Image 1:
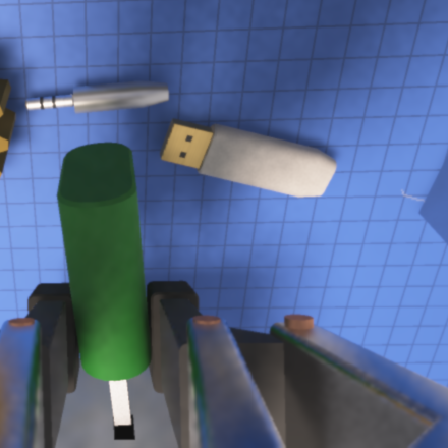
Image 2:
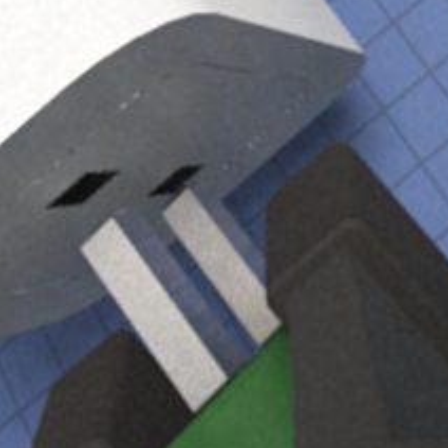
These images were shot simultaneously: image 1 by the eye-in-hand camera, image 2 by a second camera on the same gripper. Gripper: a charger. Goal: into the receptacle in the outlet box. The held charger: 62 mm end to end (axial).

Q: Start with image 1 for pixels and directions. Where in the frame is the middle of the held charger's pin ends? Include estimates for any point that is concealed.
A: [121, 386]

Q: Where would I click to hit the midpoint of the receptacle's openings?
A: [121, 393]

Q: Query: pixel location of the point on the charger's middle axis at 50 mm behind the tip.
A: [102, 218]

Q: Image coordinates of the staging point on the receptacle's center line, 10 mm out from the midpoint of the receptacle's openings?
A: [121, 366]

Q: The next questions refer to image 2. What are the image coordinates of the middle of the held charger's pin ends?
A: [146, 206]

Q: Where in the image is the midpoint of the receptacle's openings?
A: [134, 184]

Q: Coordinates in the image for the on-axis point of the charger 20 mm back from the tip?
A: [272, 377]

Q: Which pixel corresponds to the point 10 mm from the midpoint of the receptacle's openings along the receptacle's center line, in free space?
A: [184, 271]

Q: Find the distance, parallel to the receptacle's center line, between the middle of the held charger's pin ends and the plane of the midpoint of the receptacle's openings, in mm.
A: 2.6 mm

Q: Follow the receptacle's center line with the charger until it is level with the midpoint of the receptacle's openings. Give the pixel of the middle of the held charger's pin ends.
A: [134, 184]

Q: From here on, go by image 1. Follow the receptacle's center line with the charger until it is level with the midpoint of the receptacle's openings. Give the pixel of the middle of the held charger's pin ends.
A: [121, 393]

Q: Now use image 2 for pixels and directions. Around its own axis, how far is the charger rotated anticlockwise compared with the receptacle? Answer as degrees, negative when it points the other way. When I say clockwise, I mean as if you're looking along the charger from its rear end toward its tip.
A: -1

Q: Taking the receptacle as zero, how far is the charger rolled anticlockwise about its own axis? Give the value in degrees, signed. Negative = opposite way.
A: -1

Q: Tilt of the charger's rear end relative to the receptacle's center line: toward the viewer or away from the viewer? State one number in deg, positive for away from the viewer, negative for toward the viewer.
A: +4

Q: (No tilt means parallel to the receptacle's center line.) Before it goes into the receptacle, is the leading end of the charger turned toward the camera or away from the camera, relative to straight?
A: toward

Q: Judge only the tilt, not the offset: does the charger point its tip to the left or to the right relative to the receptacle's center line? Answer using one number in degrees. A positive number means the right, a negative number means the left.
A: -6
